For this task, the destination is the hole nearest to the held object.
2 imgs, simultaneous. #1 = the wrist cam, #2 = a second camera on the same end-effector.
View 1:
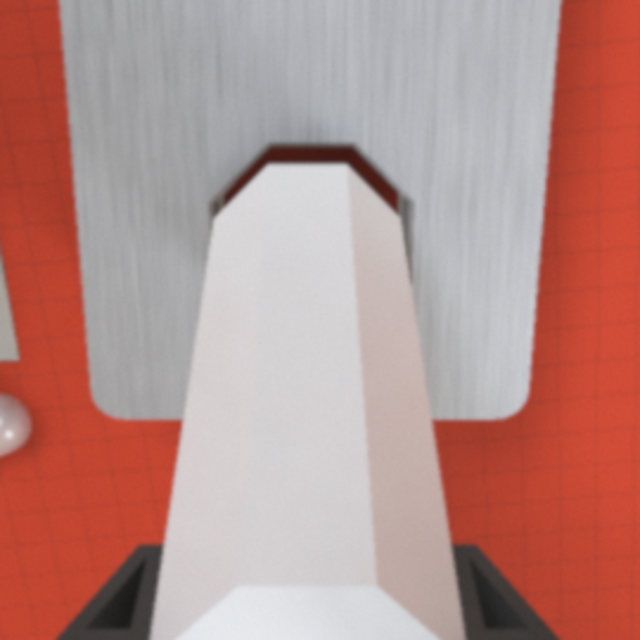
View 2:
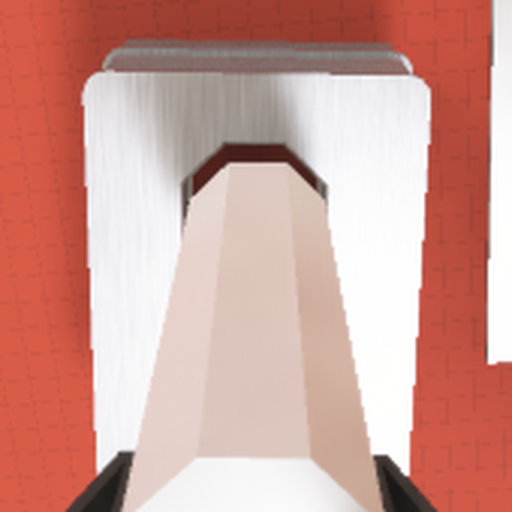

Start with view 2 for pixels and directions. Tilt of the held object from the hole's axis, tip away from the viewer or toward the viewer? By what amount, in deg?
1 degree away

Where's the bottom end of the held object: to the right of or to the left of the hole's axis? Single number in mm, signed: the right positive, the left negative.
+0.8

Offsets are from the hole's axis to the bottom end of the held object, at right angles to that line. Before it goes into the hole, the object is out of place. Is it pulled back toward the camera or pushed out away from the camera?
Pushed out

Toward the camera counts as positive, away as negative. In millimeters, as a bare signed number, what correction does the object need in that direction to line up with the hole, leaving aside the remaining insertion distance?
0.7

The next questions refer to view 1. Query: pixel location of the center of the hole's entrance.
(311, 243)

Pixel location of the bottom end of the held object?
(307, 255)

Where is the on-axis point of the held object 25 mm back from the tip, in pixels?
(307, 311)

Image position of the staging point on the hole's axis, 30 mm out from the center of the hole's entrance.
(312, 306)

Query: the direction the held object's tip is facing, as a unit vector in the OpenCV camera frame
[0.00, -0.53, 0.85]

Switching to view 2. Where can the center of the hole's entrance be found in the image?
(254, 213)

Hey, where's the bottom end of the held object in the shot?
(257, 226)

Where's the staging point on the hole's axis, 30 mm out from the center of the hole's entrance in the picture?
(253, 257)

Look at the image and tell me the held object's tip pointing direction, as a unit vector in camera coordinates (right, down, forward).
[0.00, -0.29, 0.96]

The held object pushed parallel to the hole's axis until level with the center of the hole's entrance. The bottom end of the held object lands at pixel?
(257, 216)

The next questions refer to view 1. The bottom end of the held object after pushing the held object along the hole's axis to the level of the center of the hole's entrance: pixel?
(307, 239)

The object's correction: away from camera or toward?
Away from the camera.

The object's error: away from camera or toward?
Toward the camera.
